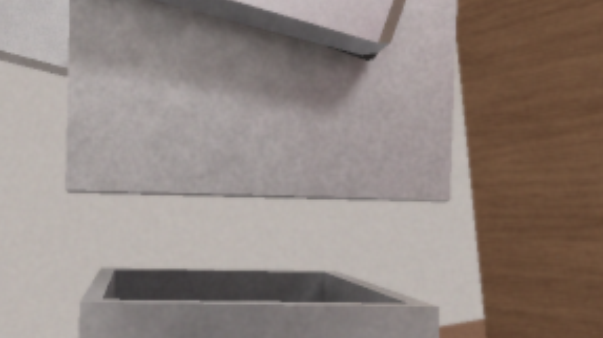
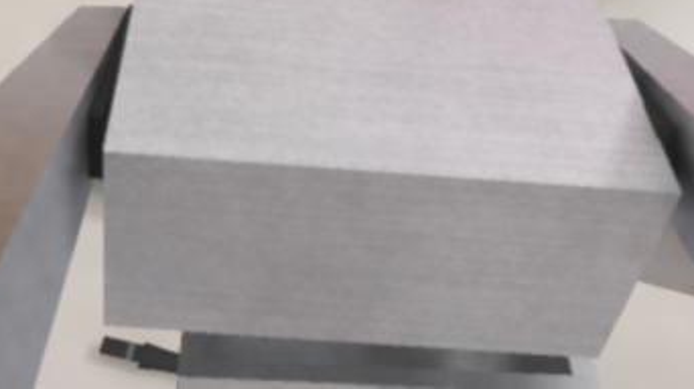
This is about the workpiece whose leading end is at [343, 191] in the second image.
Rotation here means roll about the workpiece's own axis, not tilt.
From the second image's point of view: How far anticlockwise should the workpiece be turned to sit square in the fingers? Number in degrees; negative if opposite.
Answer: 0.0
